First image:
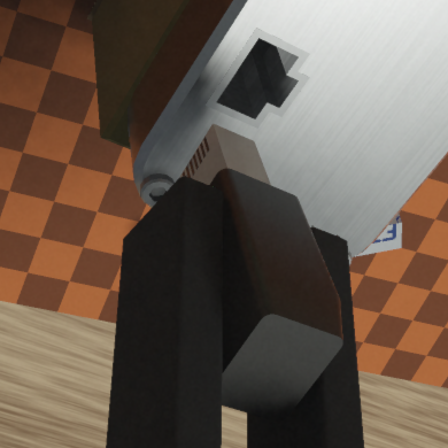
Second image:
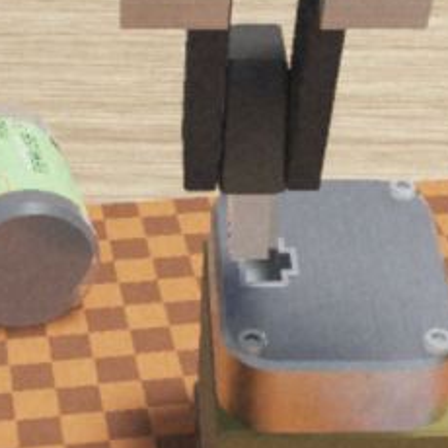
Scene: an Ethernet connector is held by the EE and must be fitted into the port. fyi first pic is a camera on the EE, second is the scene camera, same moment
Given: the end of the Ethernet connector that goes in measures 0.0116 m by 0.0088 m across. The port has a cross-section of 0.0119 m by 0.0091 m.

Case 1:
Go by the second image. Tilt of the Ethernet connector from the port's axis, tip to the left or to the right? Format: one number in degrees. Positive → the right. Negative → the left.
1
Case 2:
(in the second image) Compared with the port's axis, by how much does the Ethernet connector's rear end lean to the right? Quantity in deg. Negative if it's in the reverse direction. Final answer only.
-1
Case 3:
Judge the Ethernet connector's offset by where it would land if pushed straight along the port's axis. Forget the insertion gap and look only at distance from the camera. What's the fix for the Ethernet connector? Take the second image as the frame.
Move it away from the camera.
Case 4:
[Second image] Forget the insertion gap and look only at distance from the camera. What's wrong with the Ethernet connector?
Too close to the camera.
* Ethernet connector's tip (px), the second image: (246, 241)
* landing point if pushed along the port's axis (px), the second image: (243, 292)
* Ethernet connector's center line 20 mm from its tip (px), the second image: (250, 148)
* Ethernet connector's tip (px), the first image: (212, 164)
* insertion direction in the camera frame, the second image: [-0.03, 0.80, 0.60]
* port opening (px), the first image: (257, 79)
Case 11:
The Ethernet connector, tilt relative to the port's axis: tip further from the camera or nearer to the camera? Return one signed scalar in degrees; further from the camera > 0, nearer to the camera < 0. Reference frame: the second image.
-5
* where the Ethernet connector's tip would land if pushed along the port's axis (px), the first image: (201, 115)
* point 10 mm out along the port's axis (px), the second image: (265, 221)
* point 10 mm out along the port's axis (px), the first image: (268, 117)
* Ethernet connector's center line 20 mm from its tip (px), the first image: (238, 250)
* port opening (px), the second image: (262, 261)
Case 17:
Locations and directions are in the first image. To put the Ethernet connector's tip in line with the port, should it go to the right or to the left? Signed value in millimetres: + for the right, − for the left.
9
